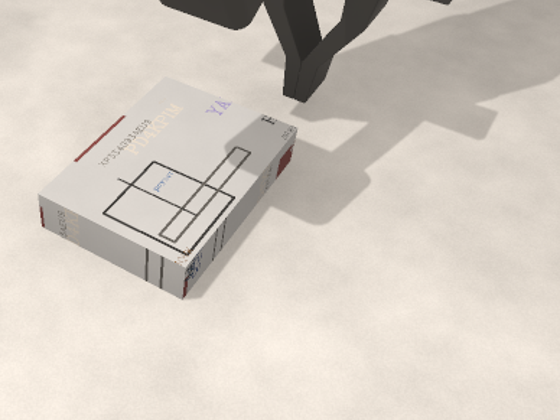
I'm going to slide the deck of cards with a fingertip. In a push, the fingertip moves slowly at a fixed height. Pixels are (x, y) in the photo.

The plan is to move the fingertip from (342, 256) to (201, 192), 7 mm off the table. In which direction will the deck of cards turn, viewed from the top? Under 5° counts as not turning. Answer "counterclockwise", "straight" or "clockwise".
straight
